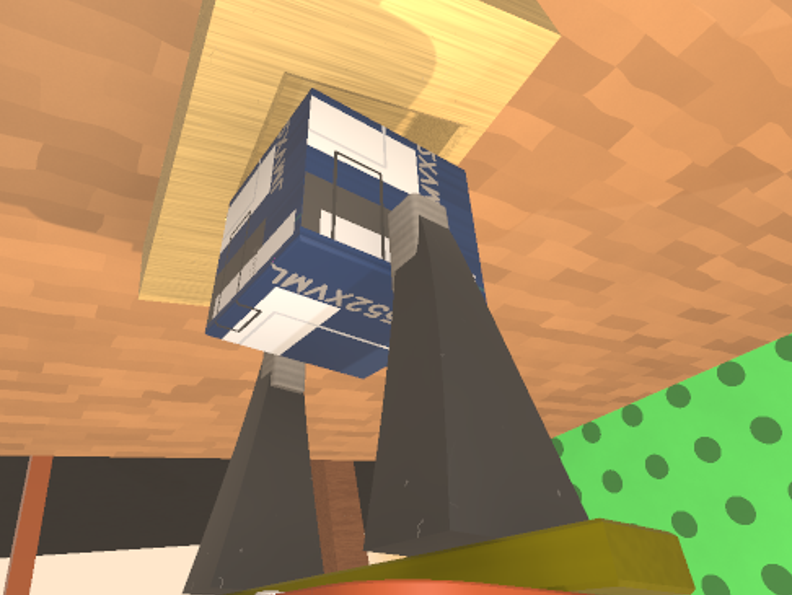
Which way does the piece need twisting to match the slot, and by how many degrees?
Counterclockwise, 8.4°

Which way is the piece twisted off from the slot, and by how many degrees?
Clockwise, 8.4°

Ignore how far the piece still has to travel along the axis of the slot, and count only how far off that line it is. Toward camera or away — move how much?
2.1 mm away from the camera.

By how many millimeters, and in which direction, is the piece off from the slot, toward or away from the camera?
2.1 mm toward the camera

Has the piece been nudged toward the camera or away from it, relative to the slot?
Toward it

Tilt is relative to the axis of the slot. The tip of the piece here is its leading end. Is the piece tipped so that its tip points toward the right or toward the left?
Its tip points toward the right.

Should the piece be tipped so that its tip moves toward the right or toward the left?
Its tip should move toward the left.
